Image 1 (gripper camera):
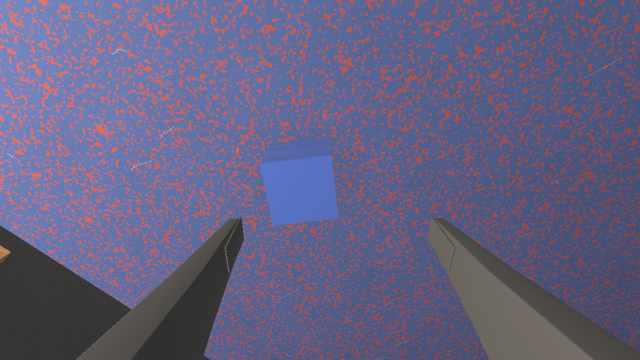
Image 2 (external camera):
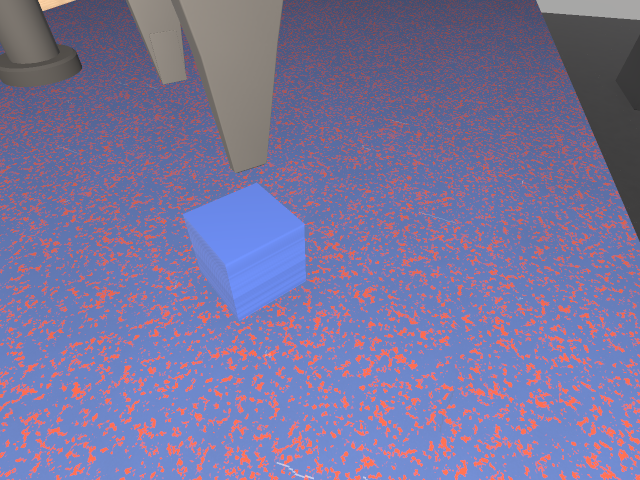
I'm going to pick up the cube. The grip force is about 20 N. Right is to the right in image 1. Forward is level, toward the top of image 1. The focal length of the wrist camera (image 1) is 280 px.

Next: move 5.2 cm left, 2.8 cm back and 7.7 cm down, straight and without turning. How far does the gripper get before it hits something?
About 8.2 cm
